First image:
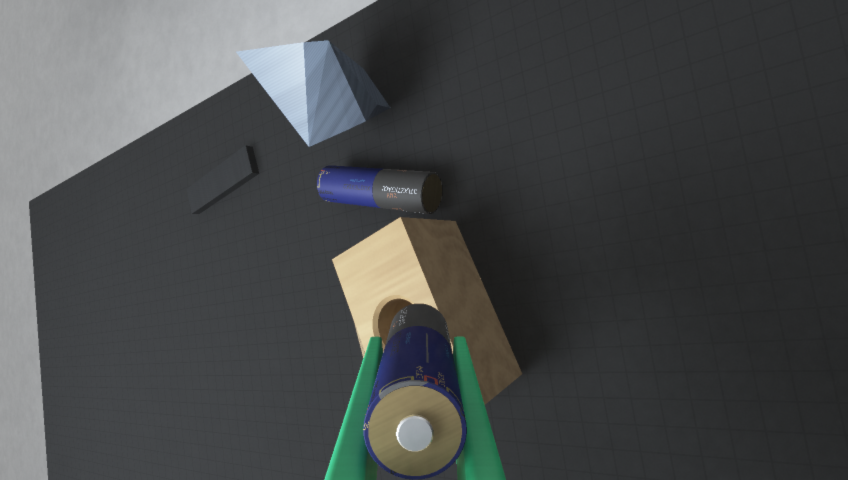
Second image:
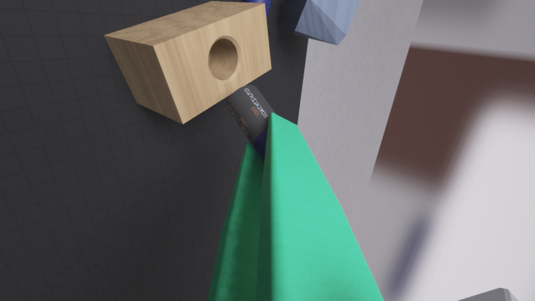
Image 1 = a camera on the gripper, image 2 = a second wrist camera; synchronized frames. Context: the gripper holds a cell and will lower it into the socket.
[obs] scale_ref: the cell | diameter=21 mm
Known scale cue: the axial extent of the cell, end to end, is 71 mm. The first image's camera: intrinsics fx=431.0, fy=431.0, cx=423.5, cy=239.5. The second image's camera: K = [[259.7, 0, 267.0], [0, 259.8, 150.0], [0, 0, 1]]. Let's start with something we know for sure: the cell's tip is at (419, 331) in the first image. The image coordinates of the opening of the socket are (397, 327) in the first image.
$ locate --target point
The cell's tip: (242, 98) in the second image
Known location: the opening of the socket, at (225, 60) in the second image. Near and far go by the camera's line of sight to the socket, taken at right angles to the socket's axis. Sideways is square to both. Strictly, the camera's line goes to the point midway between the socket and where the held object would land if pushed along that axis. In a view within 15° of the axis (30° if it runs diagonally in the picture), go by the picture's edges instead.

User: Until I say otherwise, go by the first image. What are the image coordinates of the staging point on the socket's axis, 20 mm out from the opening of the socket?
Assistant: (367, 336)
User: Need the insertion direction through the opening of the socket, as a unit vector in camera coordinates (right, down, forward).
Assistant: [0.52, 0.00, 0.85]
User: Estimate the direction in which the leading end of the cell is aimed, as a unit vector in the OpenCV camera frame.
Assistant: [0.00, -0.08, 1.00]
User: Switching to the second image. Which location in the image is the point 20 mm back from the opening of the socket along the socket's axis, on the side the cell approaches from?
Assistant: (251, 65)
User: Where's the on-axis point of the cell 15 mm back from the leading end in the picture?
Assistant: (255, 116)
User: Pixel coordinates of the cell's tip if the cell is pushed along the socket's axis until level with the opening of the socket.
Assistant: (225, 92)
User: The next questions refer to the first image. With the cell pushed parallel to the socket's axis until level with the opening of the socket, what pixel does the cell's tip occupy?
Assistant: (437, 324)
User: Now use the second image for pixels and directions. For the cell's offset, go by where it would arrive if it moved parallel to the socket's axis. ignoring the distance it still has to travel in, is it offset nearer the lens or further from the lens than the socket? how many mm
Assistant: further from the lens, 5.4 mm
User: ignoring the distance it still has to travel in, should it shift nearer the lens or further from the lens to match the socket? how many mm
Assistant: nearer the lens, 5.4 mm
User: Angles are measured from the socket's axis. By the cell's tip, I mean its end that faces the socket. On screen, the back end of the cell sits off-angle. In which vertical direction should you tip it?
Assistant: Up
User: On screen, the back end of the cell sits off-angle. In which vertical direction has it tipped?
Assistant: Down
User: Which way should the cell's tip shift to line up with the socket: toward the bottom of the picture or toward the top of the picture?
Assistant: up
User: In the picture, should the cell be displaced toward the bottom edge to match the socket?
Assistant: No
